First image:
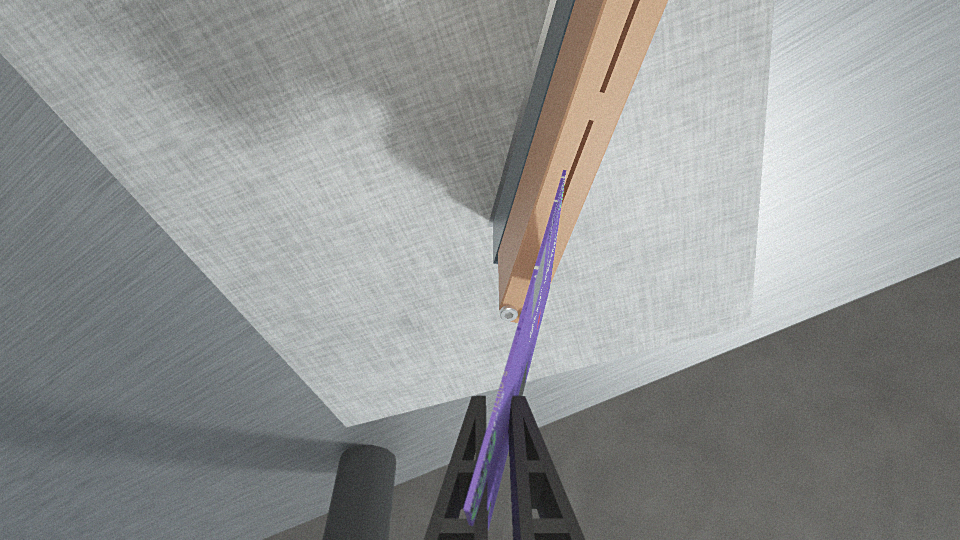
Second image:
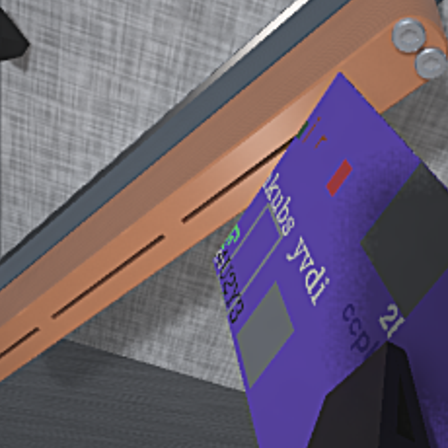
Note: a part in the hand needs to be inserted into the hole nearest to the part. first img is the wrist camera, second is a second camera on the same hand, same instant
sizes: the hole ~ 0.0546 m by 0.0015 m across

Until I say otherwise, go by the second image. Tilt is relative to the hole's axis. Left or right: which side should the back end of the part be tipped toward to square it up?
Left
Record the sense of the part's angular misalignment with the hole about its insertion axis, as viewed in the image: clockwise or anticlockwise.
anticlockwise
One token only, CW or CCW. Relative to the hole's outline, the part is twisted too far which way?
CCW
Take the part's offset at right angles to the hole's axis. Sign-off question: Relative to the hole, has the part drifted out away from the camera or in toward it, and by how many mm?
In toward the camera, 7 mm
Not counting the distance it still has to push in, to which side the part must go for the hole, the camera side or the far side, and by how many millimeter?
To the far side, 7 mm.
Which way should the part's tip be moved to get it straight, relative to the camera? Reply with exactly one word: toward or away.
toward
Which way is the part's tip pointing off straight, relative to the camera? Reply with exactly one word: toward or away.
away
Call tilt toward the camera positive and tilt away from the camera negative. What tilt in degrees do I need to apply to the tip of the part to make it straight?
+8°
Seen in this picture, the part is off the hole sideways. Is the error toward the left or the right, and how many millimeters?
Toward the right, 4 mm
